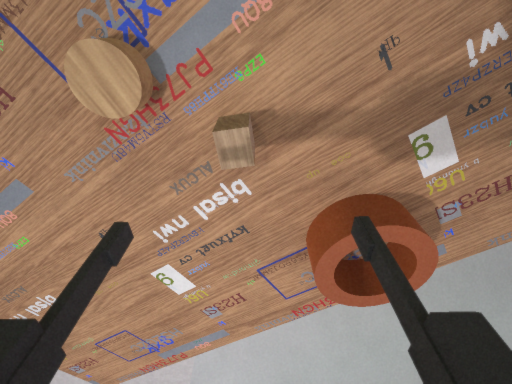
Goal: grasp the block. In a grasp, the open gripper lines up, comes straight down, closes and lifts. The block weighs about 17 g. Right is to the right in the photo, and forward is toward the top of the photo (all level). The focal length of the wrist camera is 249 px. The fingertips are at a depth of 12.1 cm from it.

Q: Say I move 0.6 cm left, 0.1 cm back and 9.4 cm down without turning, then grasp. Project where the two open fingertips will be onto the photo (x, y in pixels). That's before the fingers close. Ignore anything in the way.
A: (174, 153) and (307, 149)

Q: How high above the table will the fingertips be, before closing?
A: 1.9 cm

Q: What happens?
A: It's held firmly, and lifts cleanly.

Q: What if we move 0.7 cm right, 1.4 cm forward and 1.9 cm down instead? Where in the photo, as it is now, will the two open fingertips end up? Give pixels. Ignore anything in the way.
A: (153, 184) and (359, 179)

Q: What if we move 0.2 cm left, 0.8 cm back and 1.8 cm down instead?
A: (145, 219) and (334, 214)

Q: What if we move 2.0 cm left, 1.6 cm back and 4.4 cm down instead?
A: (136, 203) and (296, 199)

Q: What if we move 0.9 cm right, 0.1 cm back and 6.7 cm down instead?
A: (184, 168) and (334, 164)

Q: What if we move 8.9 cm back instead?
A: (166, 328) and (324, 325)

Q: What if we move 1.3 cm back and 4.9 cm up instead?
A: (82, 347) and (390, 343)
